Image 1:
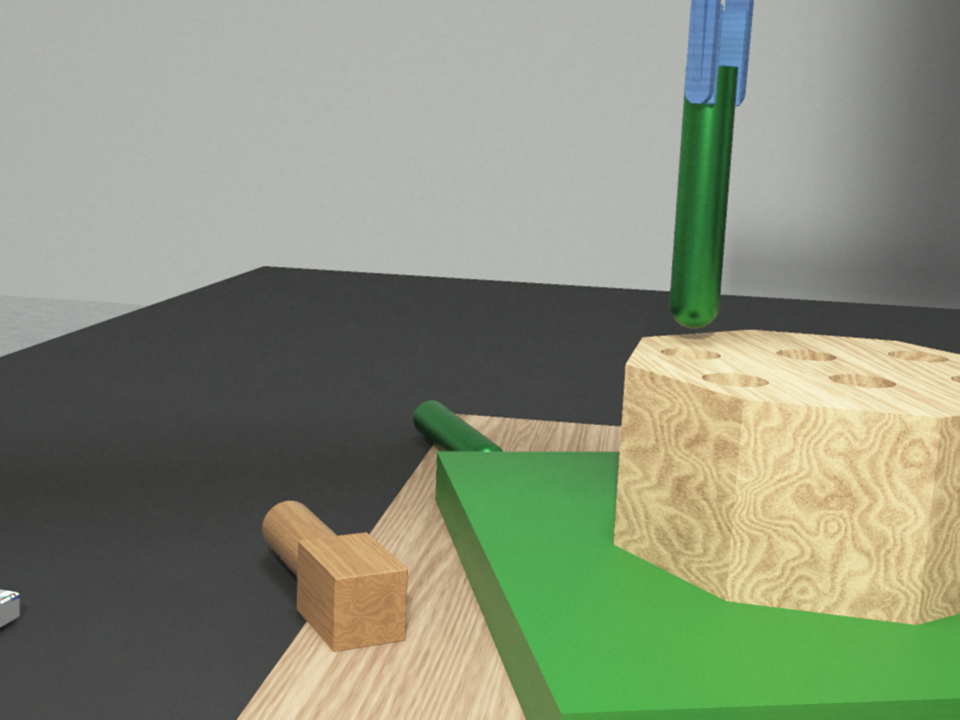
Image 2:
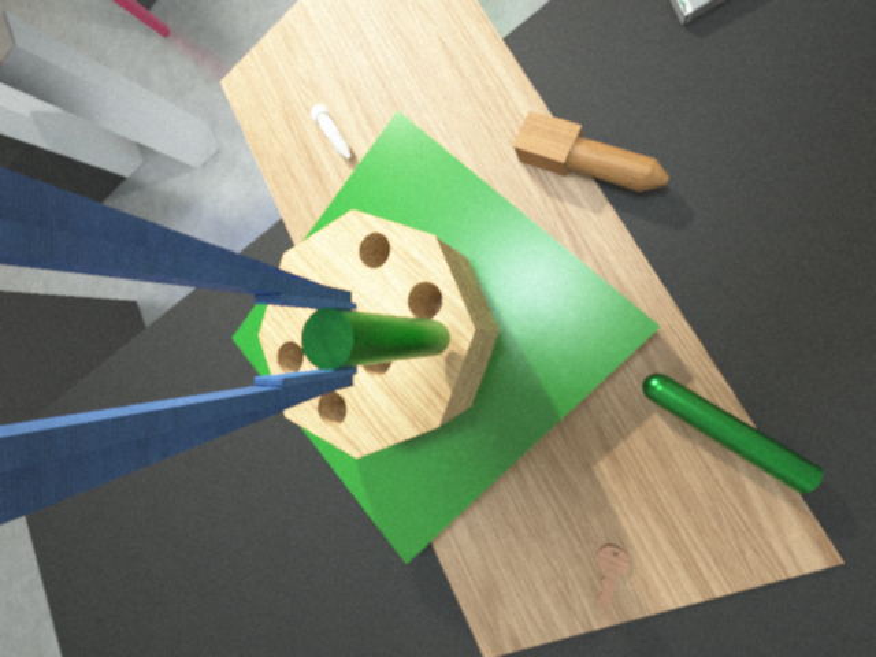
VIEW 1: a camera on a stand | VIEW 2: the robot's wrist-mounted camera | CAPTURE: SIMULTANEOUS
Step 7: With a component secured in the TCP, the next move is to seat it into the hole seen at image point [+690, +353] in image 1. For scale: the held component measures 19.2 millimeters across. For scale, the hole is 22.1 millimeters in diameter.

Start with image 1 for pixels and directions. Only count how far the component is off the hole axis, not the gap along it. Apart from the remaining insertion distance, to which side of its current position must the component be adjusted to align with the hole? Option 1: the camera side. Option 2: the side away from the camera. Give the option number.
1
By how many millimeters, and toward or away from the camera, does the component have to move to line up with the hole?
23 mm toward the camera.
